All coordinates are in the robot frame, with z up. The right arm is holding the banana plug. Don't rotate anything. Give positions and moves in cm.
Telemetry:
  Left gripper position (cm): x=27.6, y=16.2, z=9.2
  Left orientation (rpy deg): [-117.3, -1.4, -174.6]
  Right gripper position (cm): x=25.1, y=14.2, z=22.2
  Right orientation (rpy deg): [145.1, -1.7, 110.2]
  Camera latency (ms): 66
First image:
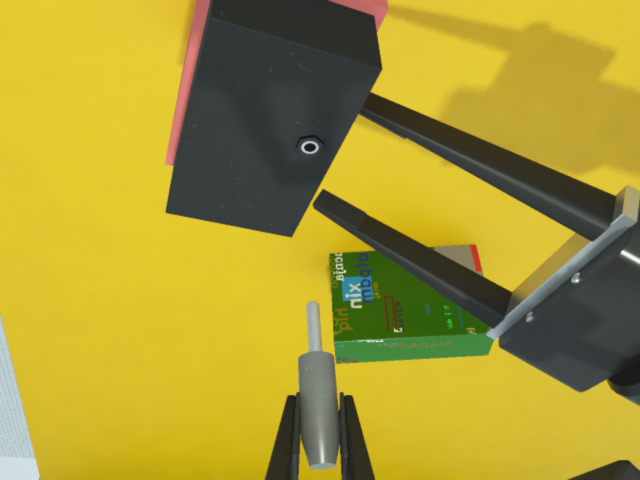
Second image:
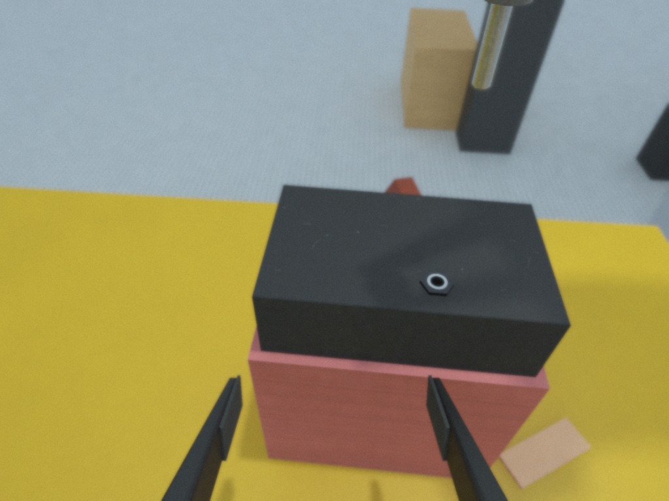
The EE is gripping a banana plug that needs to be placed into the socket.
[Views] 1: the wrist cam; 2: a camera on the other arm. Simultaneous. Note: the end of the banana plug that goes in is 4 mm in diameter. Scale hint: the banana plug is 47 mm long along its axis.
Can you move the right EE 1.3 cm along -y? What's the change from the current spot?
x=0.0, y=-1.3, z=0.0
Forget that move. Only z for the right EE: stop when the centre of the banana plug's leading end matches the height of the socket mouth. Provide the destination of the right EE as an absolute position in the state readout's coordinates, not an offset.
x=25.1, y=14.2, z=15.8
